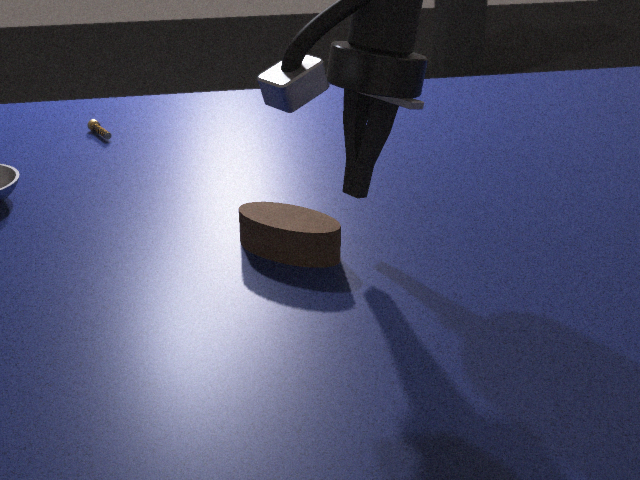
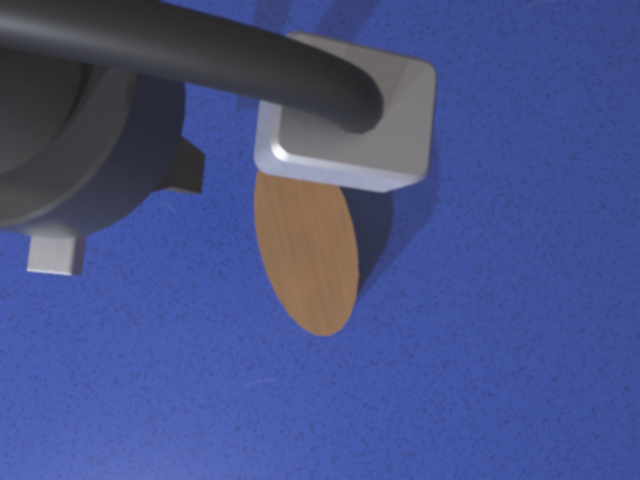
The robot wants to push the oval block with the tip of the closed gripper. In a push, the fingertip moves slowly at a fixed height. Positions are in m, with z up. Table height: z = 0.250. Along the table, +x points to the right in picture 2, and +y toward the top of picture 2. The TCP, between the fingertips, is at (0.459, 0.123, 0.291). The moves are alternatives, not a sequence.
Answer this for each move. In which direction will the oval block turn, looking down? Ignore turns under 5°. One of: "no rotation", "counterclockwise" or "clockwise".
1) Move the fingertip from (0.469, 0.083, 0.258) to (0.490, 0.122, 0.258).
clockwise
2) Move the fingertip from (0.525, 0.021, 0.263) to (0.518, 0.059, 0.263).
no rotation
